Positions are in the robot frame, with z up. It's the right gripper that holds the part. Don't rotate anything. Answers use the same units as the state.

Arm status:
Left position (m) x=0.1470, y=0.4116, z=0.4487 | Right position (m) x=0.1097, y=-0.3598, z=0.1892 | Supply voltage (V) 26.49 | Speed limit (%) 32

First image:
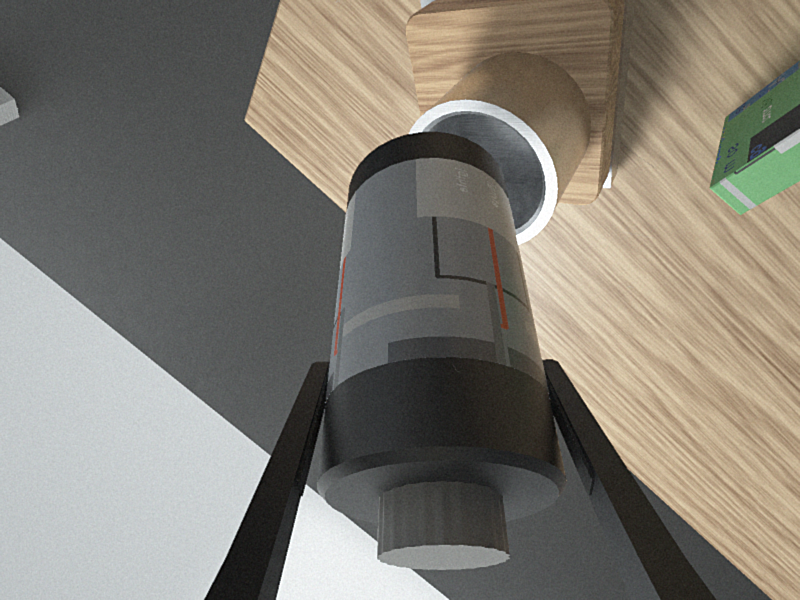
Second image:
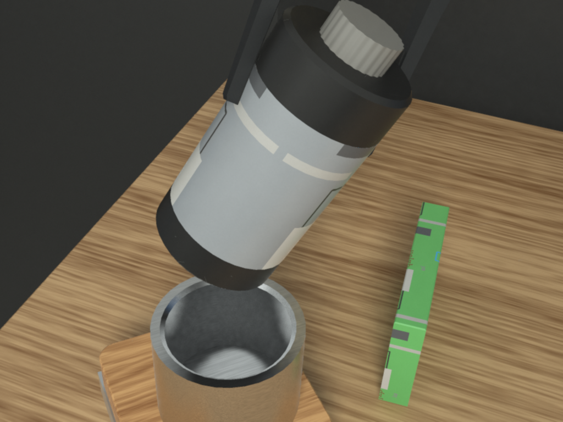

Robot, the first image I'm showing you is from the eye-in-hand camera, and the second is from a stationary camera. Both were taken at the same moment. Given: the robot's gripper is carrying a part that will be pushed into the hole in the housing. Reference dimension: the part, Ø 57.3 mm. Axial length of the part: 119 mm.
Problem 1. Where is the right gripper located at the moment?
x=0.1097, y=-0.3598, z=0.1892
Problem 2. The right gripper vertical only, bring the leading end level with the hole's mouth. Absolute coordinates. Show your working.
Now at x=0.1097, y=-0.3598, z=0.1892
Move by x=0.0000, y=0.0000, z=-0.0383
x: 0.1097 + 0.0000 = 0.1097
y: -0.3598 + 0.0000 = -0.3598
z: 0.1892 - 0.0383 = 0.1509
=> x=0.1097, y=-0.3598, z=0.1509
